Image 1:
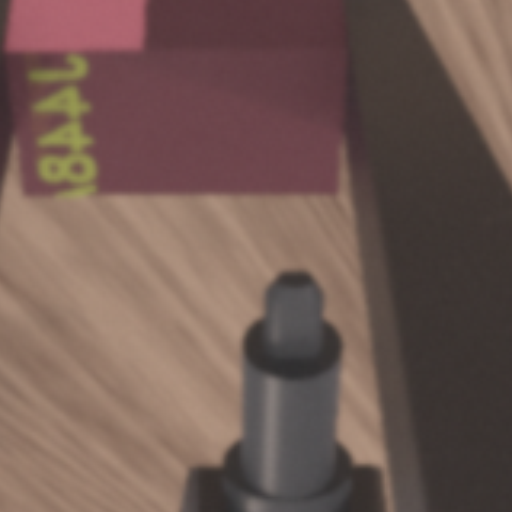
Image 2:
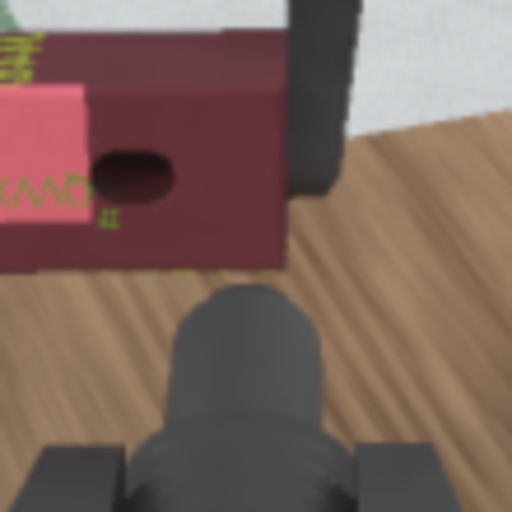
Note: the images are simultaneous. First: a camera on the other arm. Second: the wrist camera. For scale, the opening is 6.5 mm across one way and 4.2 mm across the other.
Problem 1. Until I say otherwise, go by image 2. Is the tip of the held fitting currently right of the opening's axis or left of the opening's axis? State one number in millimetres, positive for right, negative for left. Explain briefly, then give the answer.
Tip at (249,297), opening at (132,178)
Gap along the axis ≈ 19.9 mm
Pushed straight in, it lands at (252,200)
Its miss has a component of 122.5 px right
Scale that way ≈ 13.15 px/mm
Offset = 122.5 / 13.15 = 9.3 mm
Answer: 9.3
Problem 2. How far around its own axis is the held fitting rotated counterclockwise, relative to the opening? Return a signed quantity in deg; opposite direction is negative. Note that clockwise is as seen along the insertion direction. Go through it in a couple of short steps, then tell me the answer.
Across its tip, its midline runs from (224,297) to (273,296)
Matched to the opening, that would run from (224,297) to (273,296)
So it's rolled about 0°
Answer: 0
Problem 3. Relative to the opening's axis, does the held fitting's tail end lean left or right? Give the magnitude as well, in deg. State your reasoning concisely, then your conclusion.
Tip at (249,297)
30 mm back along its center line: (241,488)
If it were straight, that would be at (241,489)
The difference has a component of 0.1 px right
At about 17.38 px/mm, that's 0.1 / 17.38 = 0.0 mm
Its tail end leans asin(0.0 / 30) = 0° that way
Answer: 0 degrees
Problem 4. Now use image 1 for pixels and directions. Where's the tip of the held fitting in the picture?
(295,278)
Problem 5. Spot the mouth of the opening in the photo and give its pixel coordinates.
(192,138)
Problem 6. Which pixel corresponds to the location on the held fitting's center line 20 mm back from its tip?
(289,410)
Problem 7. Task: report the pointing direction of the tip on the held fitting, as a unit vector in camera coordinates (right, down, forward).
[-0.01, -0.74, -0.67]
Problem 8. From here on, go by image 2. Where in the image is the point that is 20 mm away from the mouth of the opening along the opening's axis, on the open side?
(114,273)
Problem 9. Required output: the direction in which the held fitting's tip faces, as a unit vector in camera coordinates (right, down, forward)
[0.01, -0.46, 0.89]
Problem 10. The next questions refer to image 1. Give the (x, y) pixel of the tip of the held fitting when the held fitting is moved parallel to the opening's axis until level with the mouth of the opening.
(301,122)
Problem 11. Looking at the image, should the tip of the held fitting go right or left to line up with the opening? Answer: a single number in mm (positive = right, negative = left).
-9.1
